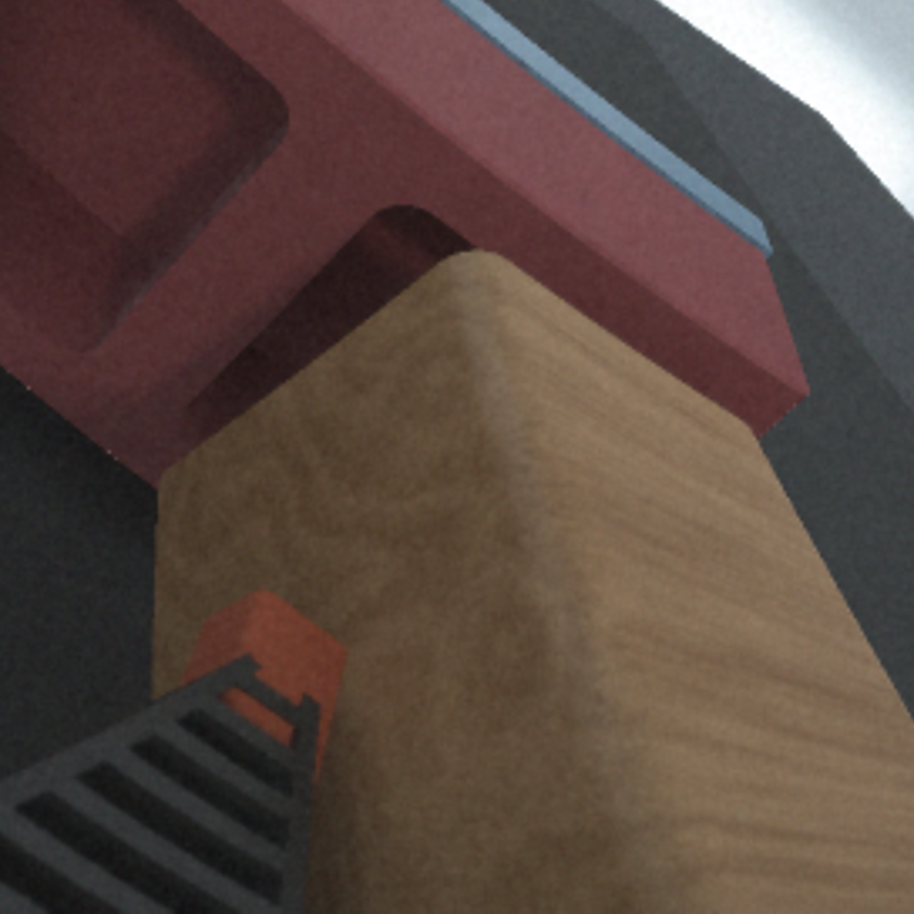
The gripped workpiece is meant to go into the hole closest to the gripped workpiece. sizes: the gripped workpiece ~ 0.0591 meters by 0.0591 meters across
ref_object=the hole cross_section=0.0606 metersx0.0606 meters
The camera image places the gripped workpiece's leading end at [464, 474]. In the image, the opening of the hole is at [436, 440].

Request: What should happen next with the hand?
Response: Swing the gripped workpiece's back end 15 deg left and 9 deg to the near side, pivoting on its leading end. Turn it 7 deg counterclockwise, as seen from its back end. Move the gripped workpiece 4.7 mm left and 8.7 mm to the far side. Then push it straight in.
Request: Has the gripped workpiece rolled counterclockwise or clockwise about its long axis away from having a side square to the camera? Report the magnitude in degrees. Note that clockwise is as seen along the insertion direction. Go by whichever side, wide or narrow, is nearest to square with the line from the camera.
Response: 36 deg counterclockwise
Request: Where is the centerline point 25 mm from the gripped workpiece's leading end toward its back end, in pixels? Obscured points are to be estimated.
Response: [501, 621]
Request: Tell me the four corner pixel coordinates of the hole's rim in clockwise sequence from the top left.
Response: [398, 187], [729, 422], [470, 632], [162, 430]
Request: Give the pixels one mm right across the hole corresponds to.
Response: 6.8
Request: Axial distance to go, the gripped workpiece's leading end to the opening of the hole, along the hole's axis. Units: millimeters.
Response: 18.4 mm
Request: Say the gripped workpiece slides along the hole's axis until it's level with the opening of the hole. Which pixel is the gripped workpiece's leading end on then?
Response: [475, 400]
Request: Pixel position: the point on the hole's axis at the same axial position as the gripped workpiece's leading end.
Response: [421, 515]
